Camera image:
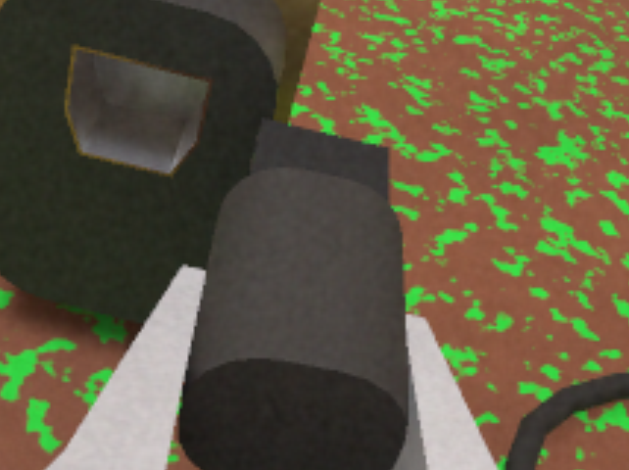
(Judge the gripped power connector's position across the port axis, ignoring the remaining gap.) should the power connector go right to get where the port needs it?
no

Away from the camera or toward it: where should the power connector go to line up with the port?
Toward it
